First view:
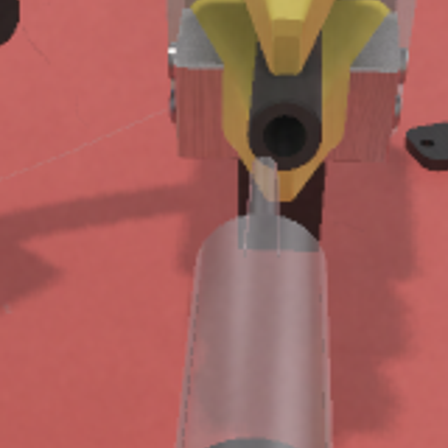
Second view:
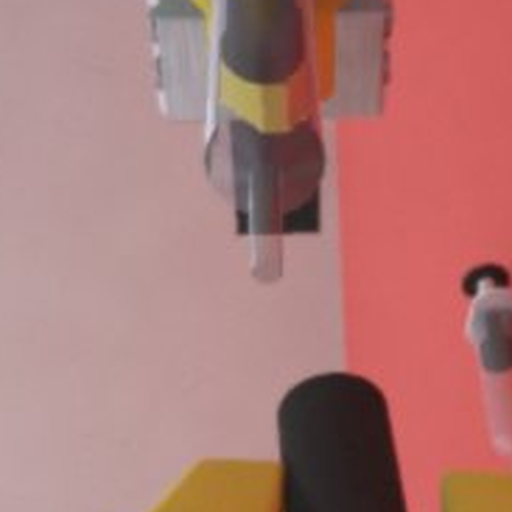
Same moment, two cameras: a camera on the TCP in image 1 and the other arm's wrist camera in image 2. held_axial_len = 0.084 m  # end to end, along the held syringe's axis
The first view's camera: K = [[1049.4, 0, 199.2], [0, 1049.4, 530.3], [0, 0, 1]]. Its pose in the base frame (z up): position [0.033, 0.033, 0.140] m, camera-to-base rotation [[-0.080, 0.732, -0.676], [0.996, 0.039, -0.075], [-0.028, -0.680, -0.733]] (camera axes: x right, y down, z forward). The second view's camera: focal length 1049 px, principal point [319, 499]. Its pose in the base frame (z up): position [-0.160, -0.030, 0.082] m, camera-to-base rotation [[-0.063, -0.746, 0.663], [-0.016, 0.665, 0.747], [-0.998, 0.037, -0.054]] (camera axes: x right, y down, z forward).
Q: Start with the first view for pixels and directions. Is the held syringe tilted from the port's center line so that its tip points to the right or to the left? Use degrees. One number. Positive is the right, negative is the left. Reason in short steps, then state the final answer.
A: Tip at [264, 168]
30 mm back along its center line: [258, 333]
If it were straight, that would be at [252, 323]
The difference has a component of 6.3 px to the right
At about 10.76 px/mm, that's 6.3 / 10.76 = 0.6 mm
Its rear end leans asin(0.6 / 30) = 1° that way, so its tip points to the left
Answer: -1
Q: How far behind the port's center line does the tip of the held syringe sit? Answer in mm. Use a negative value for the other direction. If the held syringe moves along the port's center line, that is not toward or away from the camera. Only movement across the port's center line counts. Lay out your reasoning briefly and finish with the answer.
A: The first view: tip at [264, 168], port at [284, 136]
The second view: tip at [267, 271], port at [332, 411]
Let g be the gap along the axis, d the offset away from the first view's camera, and s the offset to the right in the first view
s ≈ -2.1 mm
In the first view it looks 3.4 mm out along the axis: 0.43 g + 0.9 d + 0.02 s = 3.4
In the second view it looks 13.9 mm out along the axis: 0.69 g - 0.06 d - 0.72 s = 13.9
Solving: g = 17.6 mm, d = -4.6 mm
Answer: -4.6
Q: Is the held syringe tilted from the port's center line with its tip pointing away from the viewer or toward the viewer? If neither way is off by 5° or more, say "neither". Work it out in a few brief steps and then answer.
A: If it were straight, the held syringe would be seen about 27° from end-on
It's seen about 29° from end-on
Its rear end leans 29 - 27 = 2° away from the viewer, so its tip points toward the viewer
Answer: neither
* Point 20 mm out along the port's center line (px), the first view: [280, 217]
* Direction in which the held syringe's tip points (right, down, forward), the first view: [0.06, -0.74, 0.66]
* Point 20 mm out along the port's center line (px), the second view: [313, 271]
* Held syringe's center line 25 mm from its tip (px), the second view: [264, 140]
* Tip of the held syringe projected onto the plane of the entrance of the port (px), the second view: [278, 396]
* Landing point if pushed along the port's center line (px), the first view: [270, 100]
